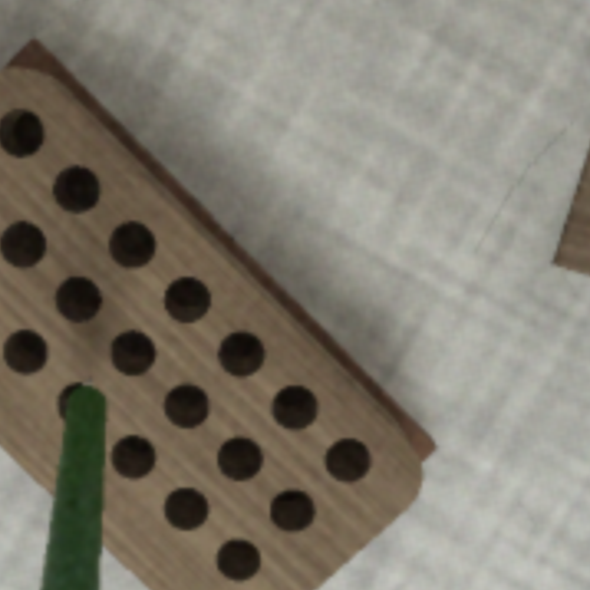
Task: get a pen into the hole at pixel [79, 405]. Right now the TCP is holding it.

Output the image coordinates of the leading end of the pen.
[89, 379]
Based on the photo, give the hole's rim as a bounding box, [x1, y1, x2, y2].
[56, 382, 102, 427]
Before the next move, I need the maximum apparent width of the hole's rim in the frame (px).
46 px
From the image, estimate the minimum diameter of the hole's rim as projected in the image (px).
44 px
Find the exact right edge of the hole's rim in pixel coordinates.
[102, 405]
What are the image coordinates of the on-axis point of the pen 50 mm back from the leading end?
[82, 458]
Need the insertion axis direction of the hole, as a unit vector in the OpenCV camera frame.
[0.07, -0.20, 0.98]
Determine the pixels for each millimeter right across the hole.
4.7
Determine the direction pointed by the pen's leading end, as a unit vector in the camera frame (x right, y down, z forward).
[-0.01, -0.25, 0.97]
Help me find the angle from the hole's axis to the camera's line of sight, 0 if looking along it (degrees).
15 deg
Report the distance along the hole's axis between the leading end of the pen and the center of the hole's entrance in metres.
Hard to tell from this far: probably 0.0000 to 0.0100 m. A closer look would settle it.
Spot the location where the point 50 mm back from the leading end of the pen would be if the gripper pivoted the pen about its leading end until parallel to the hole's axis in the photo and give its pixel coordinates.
[59, 443]
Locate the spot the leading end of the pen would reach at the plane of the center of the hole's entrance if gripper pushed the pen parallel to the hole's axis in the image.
[89, 379]
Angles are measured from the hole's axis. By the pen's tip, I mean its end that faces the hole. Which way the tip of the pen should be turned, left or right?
It should be turned to the right.
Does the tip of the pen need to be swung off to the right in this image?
Yes.
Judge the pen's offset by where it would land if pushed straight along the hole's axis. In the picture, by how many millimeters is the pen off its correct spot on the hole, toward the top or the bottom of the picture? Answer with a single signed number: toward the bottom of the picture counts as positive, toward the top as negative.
-5.7 mm
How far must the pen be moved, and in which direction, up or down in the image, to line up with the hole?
5.7 mm down
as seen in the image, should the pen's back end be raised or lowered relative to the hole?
it should be raised.
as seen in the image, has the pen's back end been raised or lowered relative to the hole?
it's been lowered.
